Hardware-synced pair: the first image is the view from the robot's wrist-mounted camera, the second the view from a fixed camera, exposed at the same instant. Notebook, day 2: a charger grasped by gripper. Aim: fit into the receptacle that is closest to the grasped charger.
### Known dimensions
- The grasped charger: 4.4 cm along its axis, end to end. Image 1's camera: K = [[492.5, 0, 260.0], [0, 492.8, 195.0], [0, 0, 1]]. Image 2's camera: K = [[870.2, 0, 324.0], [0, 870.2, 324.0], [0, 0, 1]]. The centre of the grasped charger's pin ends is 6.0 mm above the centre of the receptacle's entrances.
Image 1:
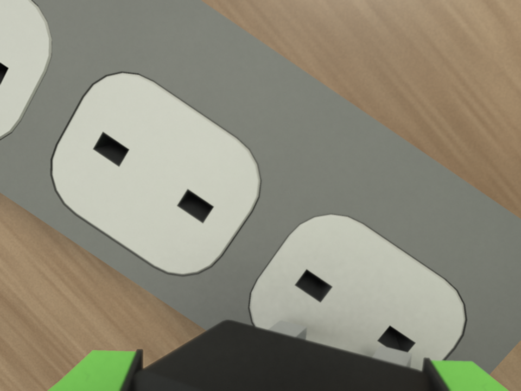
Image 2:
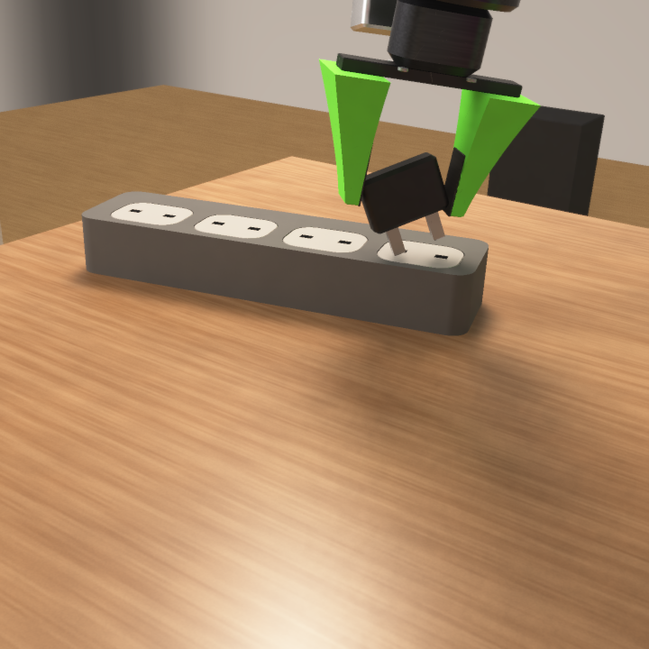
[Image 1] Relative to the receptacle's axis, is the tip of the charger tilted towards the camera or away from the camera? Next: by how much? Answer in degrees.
9° away

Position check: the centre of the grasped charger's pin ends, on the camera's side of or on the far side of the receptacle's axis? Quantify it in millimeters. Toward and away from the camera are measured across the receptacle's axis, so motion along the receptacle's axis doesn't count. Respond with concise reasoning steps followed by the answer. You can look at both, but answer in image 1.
Image 1: tip at [342, 344], receptacle at [355, 313]
Image 2: tip at [419, 245], receptacle at [420, 253]
Let g be the gap along the axis, d the offset away from image 1's camera, and s the offset to the right in image 1
s ≈ -3.6 mm
In image 1 it looks 5.7 mm out along the axis: 0.42 g + 0.91 d + 0.03 s = 5.7
In image 2 it looks 4.0 mm out along the axis: 0.94 g - 0.29 d + 0.17 s = 4.0
Solving: g = 6.0 mm, d = 3.6 mm
Answer: 3.6 mm to the far side

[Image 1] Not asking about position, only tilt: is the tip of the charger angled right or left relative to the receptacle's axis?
Right

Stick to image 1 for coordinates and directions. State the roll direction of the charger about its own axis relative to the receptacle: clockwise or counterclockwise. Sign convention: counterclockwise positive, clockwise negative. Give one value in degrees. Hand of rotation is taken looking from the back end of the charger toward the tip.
31

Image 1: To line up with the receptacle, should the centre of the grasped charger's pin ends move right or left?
Right

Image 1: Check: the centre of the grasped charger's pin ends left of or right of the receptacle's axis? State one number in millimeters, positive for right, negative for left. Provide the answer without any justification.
-3.6
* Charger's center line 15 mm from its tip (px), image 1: [317, 373]
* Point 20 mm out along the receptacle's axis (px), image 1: [363, 362]
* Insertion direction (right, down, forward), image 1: [0.11, -0.20, 0.97]
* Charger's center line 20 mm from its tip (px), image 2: [408, 210]
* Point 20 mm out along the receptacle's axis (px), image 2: [423, 217]
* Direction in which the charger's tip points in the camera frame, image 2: [0.32, 0.87, 0.38]
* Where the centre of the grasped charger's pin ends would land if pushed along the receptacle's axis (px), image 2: [418, 256]
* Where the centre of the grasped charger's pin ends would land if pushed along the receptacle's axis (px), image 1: [340, 330]
